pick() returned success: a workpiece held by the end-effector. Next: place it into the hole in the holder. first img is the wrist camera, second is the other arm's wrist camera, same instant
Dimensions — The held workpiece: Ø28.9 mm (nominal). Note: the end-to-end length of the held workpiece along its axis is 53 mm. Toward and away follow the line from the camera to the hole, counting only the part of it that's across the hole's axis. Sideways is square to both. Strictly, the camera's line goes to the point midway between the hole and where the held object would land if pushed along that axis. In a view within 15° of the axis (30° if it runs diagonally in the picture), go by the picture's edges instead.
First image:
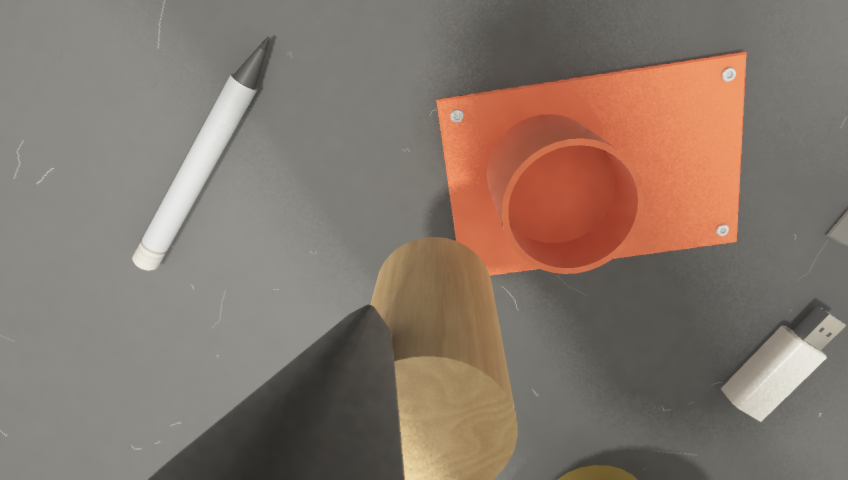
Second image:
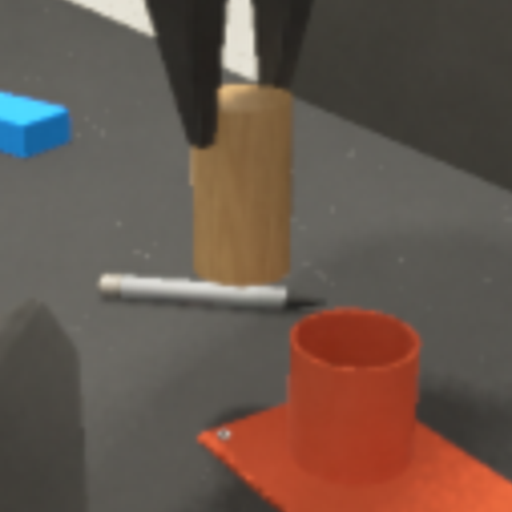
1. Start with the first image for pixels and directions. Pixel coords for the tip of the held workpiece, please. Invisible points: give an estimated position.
(433, 291)
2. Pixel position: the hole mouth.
(572, 209)
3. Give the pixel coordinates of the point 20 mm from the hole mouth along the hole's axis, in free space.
(594, 237)
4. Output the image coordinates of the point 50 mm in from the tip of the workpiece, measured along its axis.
(429, 422)
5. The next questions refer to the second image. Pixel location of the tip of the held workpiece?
(241, 267)
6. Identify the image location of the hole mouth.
(354, 338)
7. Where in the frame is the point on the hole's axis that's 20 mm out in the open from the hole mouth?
(357, 274)
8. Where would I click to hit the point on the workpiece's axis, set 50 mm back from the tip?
(242, 106)
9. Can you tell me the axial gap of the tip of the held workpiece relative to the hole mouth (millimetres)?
10 mm
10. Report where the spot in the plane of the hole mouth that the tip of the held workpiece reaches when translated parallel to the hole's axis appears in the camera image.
(241, 298)
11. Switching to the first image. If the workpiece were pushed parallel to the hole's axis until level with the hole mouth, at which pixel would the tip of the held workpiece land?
(433, 273)
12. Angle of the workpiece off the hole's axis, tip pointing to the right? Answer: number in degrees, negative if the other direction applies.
1
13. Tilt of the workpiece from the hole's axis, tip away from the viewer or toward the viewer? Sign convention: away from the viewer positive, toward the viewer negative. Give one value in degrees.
1
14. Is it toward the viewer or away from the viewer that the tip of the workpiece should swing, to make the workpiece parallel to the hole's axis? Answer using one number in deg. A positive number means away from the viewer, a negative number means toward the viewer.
-1
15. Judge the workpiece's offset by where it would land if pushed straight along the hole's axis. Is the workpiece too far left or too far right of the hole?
left
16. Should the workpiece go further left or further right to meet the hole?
right
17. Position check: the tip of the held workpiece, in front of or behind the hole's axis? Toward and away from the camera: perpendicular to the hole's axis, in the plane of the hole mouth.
behind
